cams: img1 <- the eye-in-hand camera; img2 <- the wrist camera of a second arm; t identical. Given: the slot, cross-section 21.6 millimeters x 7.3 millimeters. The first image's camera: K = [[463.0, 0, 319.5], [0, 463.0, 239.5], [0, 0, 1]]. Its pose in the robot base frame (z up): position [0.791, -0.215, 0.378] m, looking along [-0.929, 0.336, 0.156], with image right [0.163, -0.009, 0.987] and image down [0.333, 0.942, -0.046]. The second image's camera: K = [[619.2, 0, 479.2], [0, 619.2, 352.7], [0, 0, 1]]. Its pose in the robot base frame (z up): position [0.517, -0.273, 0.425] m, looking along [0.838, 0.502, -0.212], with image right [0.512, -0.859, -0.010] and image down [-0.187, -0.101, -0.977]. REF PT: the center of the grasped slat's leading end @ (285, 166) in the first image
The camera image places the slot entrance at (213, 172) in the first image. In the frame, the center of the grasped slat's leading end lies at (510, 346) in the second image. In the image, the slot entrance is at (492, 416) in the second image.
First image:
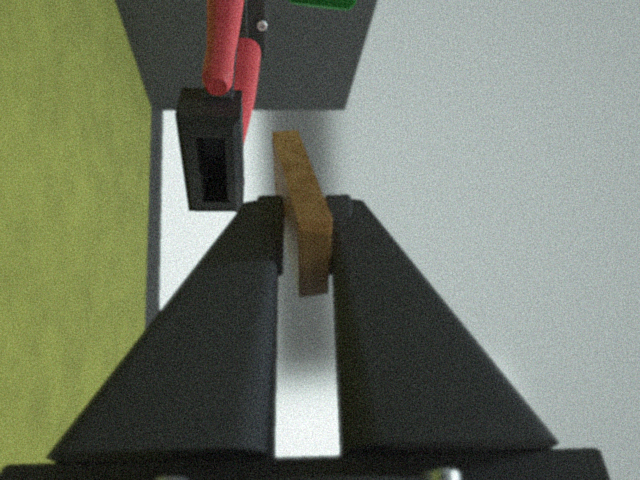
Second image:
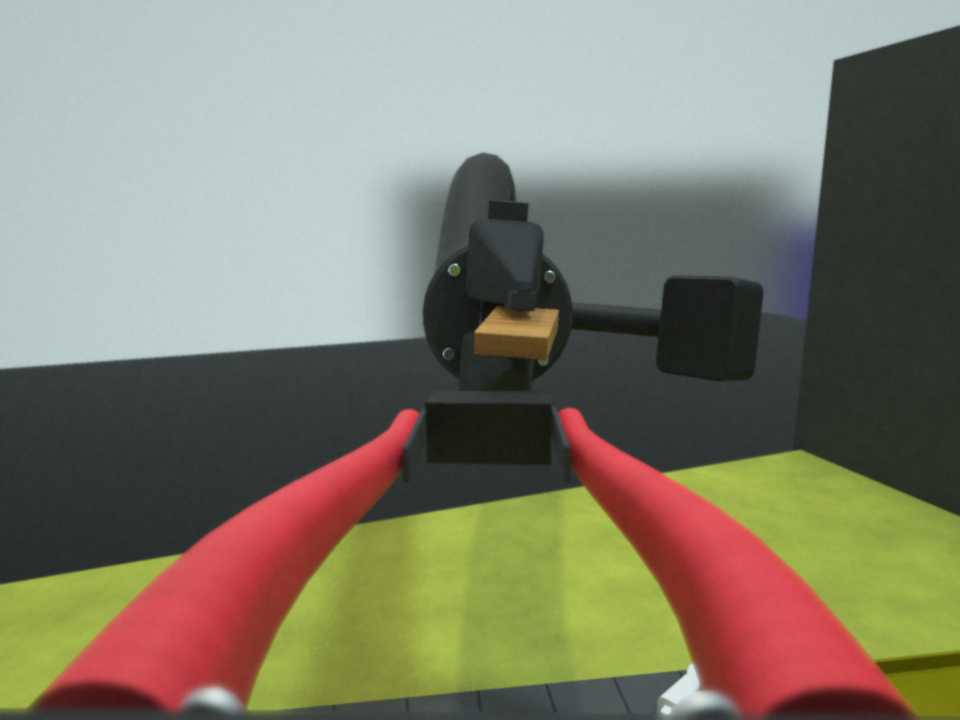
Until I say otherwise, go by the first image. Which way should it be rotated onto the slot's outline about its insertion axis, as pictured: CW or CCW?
CW
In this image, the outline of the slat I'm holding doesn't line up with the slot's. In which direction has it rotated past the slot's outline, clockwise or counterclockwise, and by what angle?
Counterclockwise, 3.4°.
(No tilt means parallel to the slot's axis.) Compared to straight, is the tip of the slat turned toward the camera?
No
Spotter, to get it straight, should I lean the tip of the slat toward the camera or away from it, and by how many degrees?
Toward the camera, 6.3°
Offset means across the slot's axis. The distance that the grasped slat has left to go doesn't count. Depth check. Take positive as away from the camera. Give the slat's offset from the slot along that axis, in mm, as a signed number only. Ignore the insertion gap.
-6
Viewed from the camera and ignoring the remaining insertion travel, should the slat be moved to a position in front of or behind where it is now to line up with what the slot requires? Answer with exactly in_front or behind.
behind
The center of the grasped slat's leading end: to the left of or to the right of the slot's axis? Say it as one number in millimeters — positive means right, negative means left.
19
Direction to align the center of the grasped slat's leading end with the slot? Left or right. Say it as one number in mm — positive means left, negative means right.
19
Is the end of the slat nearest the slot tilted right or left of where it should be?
left
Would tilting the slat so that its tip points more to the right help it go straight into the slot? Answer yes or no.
yes
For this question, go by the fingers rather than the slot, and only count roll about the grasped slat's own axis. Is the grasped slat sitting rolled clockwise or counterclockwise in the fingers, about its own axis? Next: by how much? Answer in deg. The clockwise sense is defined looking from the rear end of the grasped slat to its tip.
clockwise, 0.7 deg
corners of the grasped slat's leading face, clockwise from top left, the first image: (271, 131), (297, 129), (298, 198), (275, 200)
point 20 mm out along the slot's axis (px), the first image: (206, 221)
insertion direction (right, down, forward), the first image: [-0.08, -0.70, 0.71]
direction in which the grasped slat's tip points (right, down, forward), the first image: [-0.21, -0.62, 0.75]
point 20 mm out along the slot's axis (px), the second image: (497, 400)
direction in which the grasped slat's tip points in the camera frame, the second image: [-0.20, 0.27, -0.94]
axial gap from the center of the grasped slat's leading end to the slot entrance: 4 mm
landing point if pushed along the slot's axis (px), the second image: (509, 347)
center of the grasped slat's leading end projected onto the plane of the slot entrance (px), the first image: (285, 158)
